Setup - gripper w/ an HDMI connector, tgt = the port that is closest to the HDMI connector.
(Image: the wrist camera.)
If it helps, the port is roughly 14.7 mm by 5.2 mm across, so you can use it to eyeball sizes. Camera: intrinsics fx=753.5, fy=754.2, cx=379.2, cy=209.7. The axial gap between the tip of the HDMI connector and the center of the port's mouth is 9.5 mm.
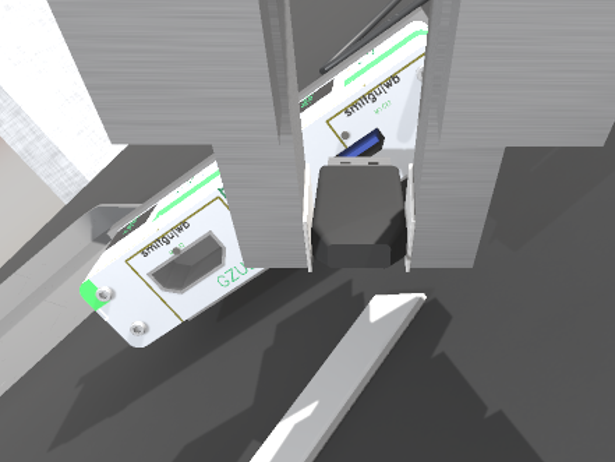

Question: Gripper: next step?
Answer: Twist the HDMI connector 36 degrees counterclockwise, as seen from its rear end. Then guide it straight in.
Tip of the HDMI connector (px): [359, 166]
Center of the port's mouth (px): [358, 152]
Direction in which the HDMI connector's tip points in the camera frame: [-0.02, -0.40, 0.92]
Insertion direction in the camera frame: [-0.02, -0.40, 0.92]
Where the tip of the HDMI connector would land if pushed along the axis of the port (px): [359, 152]
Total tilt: 0 degrees
